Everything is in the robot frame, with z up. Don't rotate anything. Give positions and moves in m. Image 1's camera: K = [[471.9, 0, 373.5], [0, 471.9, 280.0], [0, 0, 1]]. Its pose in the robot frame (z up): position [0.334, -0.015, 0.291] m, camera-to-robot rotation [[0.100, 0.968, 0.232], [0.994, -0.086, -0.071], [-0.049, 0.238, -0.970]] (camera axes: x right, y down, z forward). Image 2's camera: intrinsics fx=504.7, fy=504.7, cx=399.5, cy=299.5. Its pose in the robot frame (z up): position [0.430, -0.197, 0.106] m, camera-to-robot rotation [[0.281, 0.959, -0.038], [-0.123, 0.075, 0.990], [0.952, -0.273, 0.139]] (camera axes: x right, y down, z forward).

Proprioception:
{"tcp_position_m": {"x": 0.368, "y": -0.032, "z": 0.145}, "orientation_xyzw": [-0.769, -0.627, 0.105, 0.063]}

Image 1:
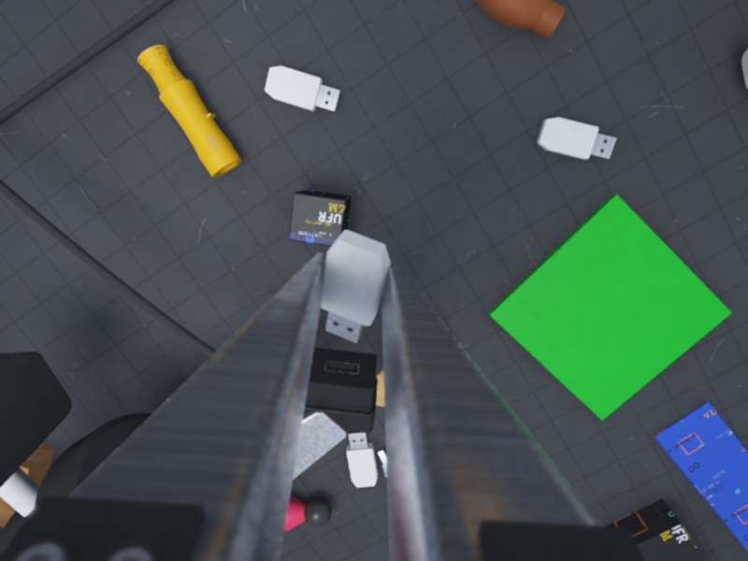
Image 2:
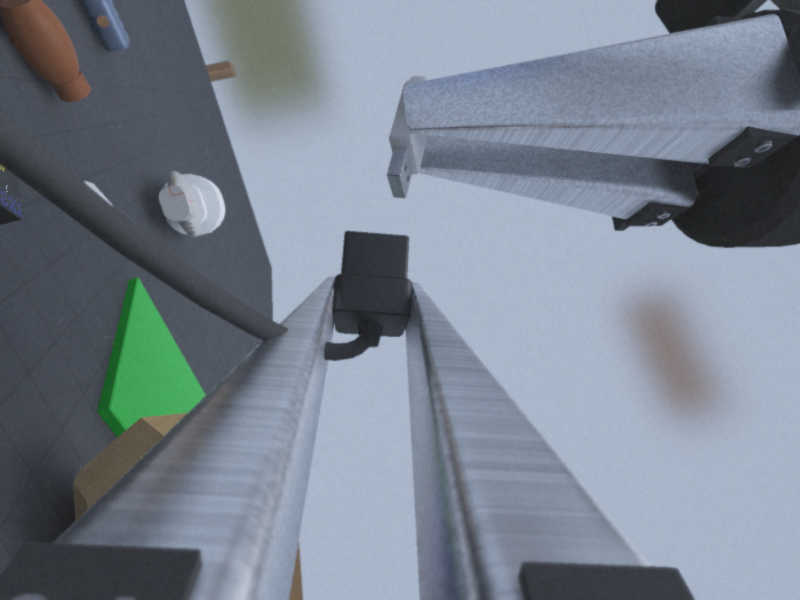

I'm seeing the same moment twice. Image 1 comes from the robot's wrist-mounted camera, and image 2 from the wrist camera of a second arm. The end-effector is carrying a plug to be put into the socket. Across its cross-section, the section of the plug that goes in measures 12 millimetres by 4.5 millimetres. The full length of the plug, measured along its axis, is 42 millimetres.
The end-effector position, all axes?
{"x": 0.368, "y": -0.032, "z": 0.145}
